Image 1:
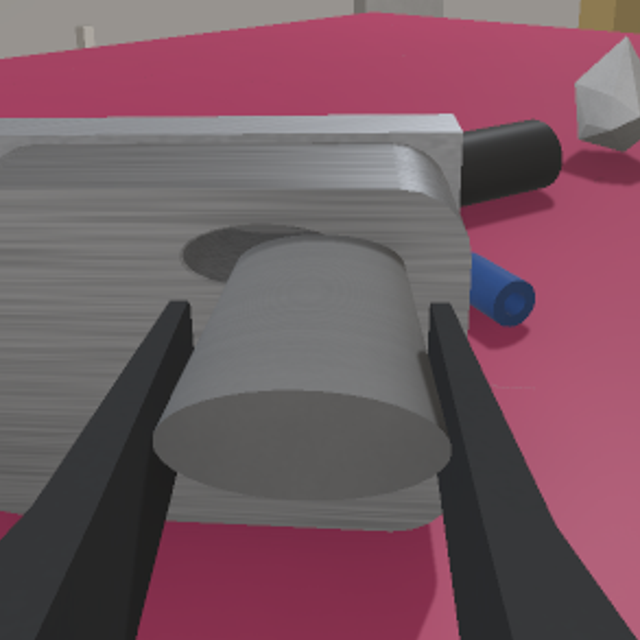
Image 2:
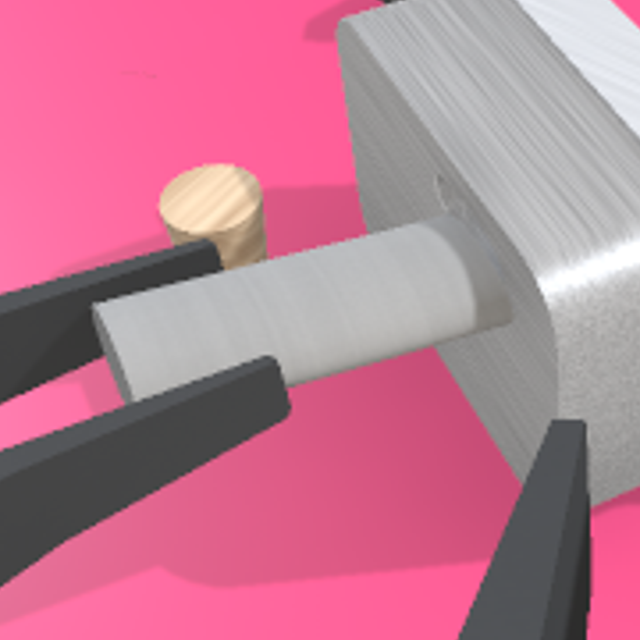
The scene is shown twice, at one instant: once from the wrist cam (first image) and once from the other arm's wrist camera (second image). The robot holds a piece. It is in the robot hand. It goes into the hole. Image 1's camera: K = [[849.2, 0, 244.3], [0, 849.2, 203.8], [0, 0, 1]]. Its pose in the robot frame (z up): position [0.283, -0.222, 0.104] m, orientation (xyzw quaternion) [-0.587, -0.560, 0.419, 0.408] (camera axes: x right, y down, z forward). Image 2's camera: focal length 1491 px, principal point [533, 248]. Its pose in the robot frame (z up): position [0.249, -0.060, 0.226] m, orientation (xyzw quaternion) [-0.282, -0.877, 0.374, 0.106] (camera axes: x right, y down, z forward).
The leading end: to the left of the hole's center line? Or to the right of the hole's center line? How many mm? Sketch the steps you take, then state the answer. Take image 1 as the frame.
Leading end at [319, 266], hole at [263, 258]
Gap along the axis ≈ 2.5 mm
Pushed straight in, it lands at [320, 260]
Its miss has a component of 56.1 px to the right
Scale that way ≈ 6.3 px/mm
Offset = 56.1 / 6.3 = 8.9 mm
Answer: 8.9 mm right
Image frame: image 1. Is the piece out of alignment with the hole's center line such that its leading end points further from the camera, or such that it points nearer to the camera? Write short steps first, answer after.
Leading end at [319, 266]
50 mm back along its center line: [304, 400]
If it were straight, that would be at [305, 460]
The difference has a component of 55.9 px nearer to the camera
At about 8.67 px/mm, that's 55.9 / 8.67 = 6.4 mm
Its tail end leans asin(6.4 / 50) = 7° that way, so its leading end points further from the camera
Answer: further
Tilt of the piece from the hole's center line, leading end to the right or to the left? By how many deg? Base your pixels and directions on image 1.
1 deg right
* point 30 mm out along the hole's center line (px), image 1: [242, 347]
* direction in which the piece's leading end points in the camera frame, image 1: [0.12, -0.19, 0.97]
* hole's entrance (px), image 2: [467, 228]
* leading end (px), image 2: [477, 268]
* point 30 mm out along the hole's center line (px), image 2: [300, 290]
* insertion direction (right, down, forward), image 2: [0.89, -0.34, 0.31]
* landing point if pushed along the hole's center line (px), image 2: [491, 262]
